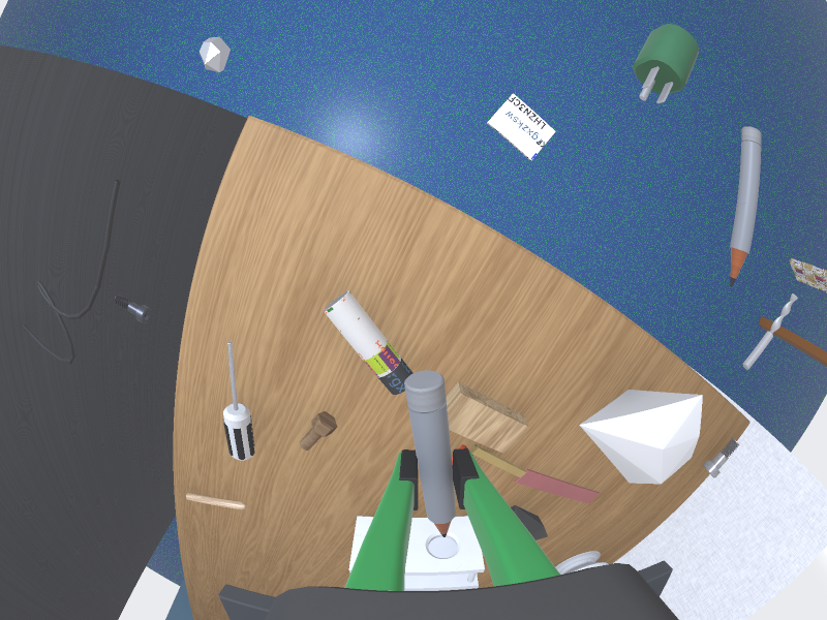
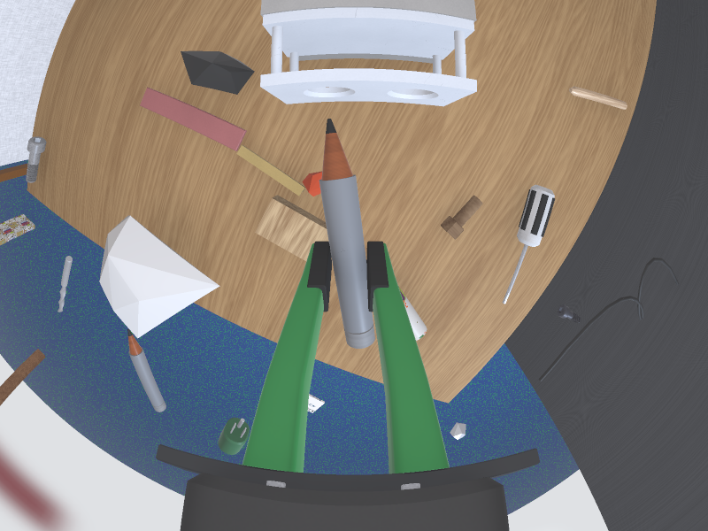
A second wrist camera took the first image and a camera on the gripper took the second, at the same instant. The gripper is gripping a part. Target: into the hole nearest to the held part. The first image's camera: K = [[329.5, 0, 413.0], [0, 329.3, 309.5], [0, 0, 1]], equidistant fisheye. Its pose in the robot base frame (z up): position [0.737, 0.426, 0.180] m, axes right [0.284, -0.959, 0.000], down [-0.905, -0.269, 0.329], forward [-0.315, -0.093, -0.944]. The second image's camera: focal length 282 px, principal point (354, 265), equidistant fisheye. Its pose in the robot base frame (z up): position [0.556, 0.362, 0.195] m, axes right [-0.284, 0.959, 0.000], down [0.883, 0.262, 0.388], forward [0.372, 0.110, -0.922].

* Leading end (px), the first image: (444, 536)
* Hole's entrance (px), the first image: (443, 544)
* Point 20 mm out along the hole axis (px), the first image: (444, 531)
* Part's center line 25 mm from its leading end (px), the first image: (441, 517)
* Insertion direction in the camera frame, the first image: [0.00, 0.94, 0.33]
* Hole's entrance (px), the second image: (329, 92)
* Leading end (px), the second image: (329, 118)
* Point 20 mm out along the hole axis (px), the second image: (329, 131)
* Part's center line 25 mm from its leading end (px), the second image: (335, 167)
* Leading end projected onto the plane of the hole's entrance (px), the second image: (329, 92)
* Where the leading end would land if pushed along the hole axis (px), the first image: (443, 545)

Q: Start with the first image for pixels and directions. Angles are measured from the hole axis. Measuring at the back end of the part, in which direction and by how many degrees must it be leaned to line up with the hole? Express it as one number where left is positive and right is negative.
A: -7°

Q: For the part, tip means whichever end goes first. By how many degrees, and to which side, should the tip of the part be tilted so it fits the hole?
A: 7° to the left

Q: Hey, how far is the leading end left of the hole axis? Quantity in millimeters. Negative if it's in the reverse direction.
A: -0.1
